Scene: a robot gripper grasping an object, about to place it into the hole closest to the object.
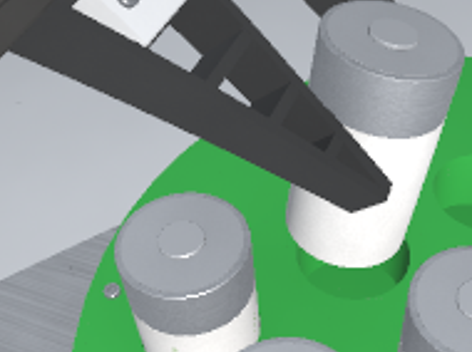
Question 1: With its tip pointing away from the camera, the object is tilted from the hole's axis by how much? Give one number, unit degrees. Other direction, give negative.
-3

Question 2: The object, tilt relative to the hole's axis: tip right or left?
Left

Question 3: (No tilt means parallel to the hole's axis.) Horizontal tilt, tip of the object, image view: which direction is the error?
Left

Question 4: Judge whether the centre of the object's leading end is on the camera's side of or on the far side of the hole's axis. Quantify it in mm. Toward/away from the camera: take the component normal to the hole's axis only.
Camera's side, 3 mm

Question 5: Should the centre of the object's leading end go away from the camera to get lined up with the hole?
Yes
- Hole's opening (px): [353, 253]
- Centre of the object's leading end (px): [345, 222]
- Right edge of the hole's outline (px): [410, 256]
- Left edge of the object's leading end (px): [285, 212]
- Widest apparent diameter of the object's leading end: 120 px
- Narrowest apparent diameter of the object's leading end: 84 px
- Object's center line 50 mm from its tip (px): [383, 75]
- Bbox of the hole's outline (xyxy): [297, 211, 410, 299]
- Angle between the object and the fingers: 49 deg
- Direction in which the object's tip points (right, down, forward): [-0.08, 0.55, 0.83]
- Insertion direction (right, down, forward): [0.08, 0.53, 0.85]
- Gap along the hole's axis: 16 mm
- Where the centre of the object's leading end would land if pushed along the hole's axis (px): [343, 259]
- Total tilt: 9 deg
